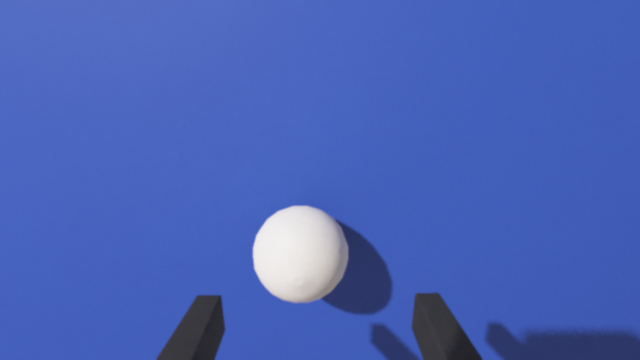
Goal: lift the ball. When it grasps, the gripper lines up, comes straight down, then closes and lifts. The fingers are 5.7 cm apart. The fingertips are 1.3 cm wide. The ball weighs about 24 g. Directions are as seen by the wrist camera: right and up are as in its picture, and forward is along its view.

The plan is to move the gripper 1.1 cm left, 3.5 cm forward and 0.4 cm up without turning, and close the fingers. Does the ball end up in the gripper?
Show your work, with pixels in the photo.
Open fingertips: (222, 269) and (362, 267)
Their height above the table: 3.7 cm
Way in: clear.
The fingers overlap it by 0.6 cm from their tips.
They meet a corner or a slope.
That's too steep for friction to hold.
Answer: No.

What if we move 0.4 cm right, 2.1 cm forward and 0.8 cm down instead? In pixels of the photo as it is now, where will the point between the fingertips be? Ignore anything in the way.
(329, 310)
